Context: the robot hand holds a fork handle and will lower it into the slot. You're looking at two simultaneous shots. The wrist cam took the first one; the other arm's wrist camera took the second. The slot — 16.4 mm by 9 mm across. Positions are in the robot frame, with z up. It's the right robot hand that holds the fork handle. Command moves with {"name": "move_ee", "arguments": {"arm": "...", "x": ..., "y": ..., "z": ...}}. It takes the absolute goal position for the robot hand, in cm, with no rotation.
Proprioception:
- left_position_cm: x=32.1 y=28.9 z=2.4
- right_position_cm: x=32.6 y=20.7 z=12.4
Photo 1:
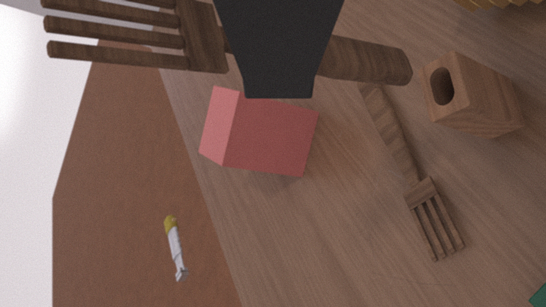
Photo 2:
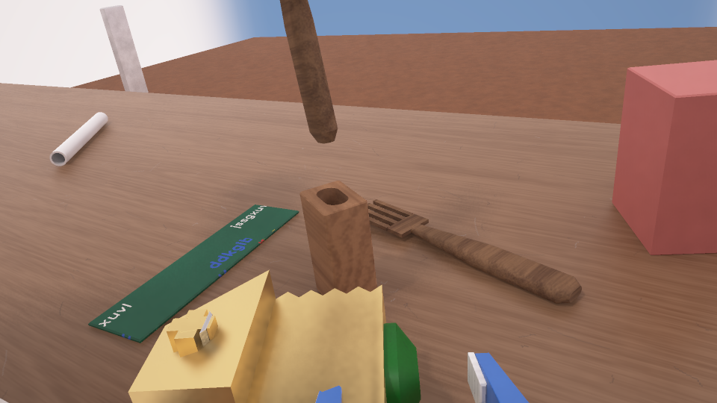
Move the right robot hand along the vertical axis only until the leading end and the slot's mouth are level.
{"name": "move_ee", "arguments": {"arm": "right", "x": 32.6, "y": 20.7, "z": 10.2}}
